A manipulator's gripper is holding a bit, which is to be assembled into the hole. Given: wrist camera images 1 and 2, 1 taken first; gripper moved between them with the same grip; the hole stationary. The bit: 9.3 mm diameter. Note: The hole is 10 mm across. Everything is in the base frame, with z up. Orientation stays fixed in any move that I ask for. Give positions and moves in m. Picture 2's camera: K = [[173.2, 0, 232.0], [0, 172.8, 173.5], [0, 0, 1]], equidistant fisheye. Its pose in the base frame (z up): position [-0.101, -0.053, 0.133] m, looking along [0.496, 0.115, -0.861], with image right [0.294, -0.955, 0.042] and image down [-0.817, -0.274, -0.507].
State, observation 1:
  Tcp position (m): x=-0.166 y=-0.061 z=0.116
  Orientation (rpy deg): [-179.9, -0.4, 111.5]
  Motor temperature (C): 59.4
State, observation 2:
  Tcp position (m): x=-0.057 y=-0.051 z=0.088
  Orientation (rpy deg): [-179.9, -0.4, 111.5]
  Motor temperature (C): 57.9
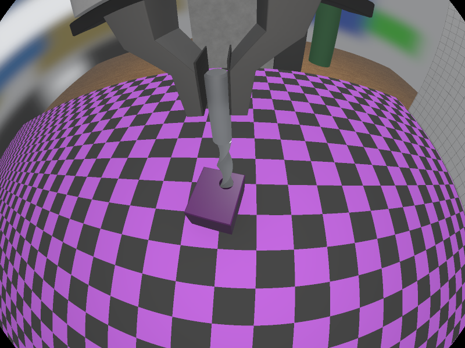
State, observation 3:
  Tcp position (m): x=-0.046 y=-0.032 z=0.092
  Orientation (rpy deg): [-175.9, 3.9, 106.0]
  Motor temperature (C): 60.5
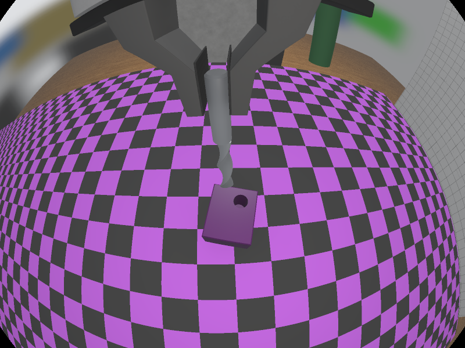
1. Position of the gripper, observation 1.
x=-0.166 y=-0.061 z=0.116

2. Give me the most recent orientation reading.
[-175.9, 3.9, 106.0]

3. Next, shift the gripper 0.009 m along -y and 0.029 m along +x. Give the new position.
x=-0.017 y=-0.041 z=0.092
